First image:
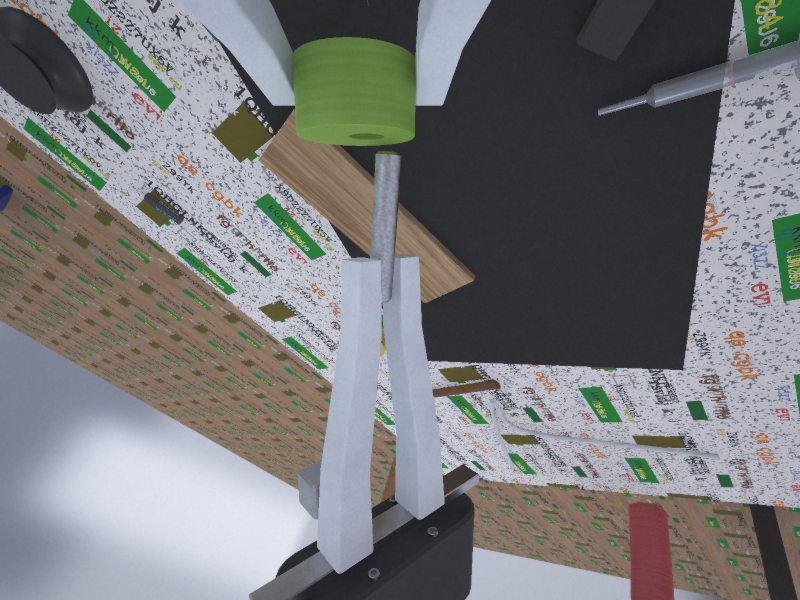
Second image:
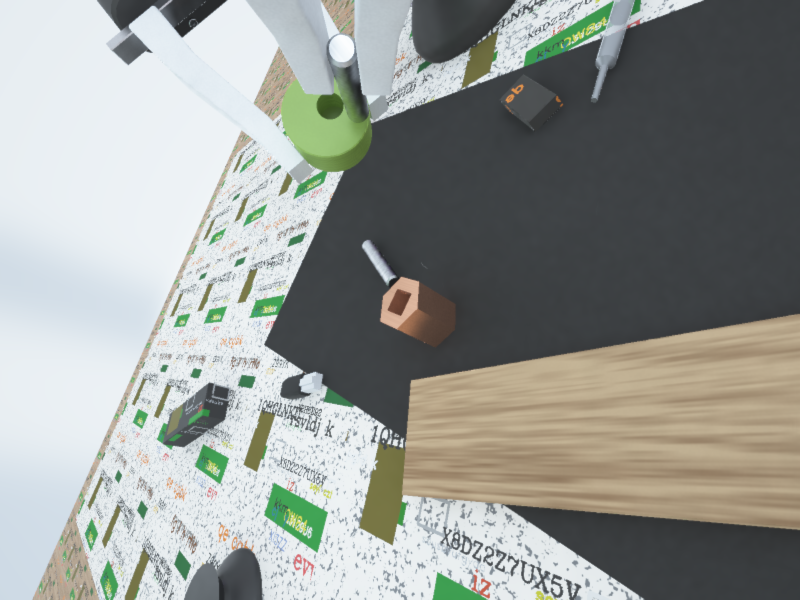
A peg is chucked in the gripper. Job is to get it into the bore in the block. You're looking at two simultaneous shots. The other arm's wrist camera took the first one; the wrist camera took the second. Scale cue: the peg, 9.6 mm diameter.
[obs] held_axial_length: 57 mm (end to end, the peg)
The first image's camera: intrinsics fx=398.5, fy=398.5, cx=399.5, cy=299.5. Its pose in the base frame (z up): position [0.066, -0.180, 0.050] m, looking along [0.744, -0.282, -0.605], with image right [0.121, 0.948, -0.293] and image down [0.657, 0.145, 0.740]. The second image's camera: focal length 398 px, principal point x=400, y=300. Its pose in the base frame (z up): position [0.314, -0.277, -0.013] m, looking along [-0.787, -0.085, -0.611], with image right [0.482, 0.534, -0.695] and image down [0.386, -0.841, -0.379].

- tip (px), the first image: x=389, y=151
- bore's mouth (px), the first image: x=366, y=136
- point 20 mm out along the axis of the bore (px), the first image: x=367, y=198
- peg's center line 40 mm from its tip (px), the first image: x=382, y=259
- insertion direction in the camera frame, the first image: [0.00, -0.97, -0.23]
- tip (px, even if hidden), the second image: x=358, y=112
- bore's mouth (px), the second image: x=329, y=105
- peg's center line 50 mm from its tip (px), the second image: x=344, y=59
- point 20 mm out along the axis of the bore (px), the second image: x=322, y=82
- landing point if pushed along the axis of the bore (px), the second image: x=358, y=115
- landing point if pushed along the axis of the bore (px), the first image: x=389, y=142
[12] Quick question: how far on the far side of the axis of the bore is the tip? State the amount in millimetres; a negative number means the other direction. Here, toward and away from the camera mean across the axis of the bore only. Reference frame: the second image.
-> -7
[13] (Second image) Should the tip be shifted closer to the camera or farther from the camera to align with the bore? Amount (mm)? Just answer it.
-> farther, 7 mm
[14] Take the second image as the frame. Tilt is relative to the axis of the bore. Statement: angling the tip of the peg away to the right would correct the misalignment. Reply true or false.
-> false
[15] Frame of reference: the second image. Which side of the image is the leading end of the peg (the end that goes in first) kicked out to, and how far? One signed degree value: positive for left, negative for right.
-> -2°
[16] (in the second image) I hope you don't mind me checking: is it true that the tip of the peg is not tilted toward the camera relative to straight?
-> Yes
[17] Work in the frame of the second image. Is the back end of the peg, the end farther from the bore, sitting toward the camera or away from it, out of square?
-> Toward the camera
